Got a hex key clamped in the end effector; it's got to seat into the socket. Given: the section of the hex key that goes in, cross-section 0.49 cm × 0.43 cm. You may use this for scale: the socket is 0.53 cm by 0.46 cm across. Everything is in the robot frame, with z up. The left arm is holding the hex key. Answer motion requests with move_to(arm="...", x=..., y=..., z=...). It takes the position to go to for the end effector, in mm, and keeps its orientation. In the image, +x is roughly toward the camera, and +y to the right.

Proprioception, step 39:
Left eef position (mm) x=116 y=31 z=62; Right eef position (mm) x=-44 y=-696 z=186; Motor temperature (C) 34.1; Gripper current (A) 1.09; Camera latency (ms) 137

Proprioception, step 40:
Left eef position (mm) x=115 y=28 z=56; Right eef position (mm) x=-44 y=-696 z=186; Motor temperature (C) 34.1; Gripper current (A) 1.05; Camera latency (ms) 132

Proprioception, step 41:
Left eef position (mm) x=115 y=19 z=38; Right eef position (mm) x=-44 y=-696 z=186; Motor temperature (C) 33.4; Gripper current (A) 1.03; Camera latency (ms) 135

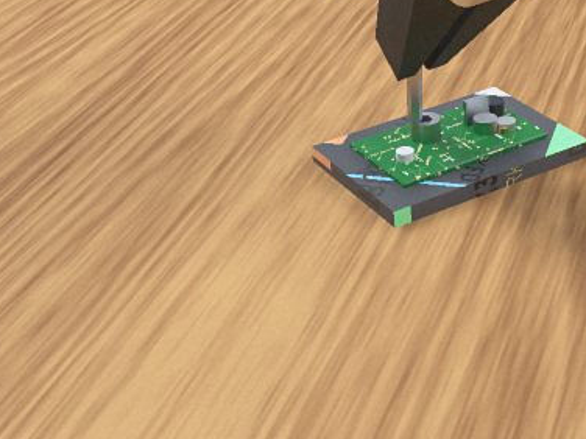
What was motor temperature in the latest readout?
33.4 C

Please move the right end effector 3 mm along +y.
move_to(arm="right", x=-44, y=-693, z=186)

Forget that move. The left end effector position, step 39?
x=116 y=31 z=62

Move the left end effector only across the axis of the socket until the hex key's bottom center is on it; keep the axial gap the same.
move_to(arm="left", x=114, y=22, z=38)
